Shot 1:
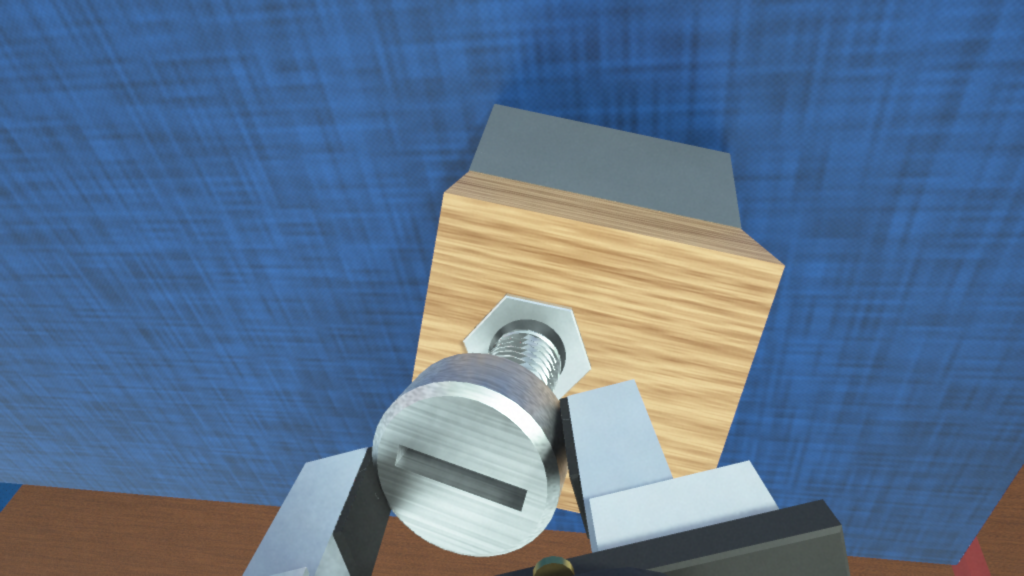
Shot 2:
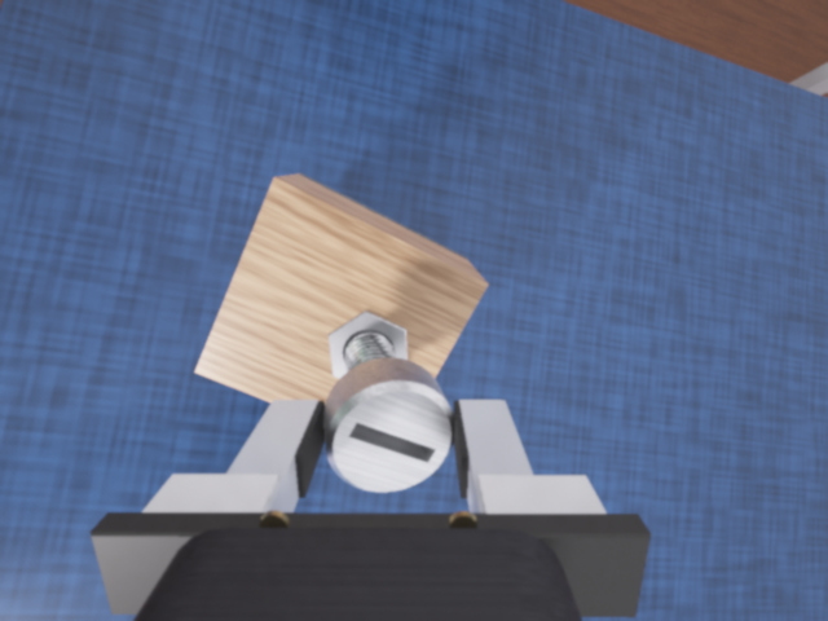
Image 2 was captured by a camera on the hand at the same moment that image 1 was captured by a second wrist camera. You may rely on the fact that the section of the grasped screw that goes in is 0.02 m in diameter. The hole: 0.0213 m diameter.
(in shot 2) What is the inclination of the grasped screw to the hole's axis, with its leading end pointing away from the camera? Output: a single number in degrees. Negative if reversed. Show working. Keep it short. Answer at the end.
Leading end at x=369, y=354
50 mm back along its center line: x=389, y=428
If it were straight, that would be at x=363, y=423
The difference has a component of 4.5 px away from the camera
At about 2.94 px/mm, that's 4.5 / 2.94 = 1.5 mm
Its tail end leans asin(1.5 / 50) = 2° that way, so its leading end points towards the camera
Answer: -2

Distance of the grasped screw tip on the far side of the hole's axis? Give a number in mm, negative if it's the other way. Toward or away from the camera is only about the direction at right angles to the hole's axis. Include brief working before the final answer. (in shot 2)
Shot 2: leading end at x=369, y=354, hole at x=368, y=353
Shot 1: leading end at x=526, y=362, hole at x=526, y=355
Let g be the gap along the axis, d the offset away from shot 2's camera, and s the offset to the right in shot 2
s ≈ 0.1 mm
In shot 2 it looks 0.3 mm out along the axis: 0.4 g + 0.92 d = 0.3
In shot 1 it looks 1.8 mm out along the axis: 0.39 g - 0.88 d + 0.28 s = 1.8
Solving: g = 2.7 mm, d = -0.8 mm
Answer: -0.8
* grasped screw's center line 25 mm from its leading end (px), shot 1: x=502, y=403
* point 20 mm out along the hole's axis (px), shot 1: x=521, y=387
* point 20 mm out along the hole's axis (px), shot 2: x=366, y=375
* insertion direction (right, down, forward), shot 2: [-0.06, -0.31, 0.95]
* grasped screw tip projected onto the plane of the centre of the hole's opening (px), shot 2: x=369, y=351
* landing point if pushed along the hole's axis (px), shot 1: x=527, y=358
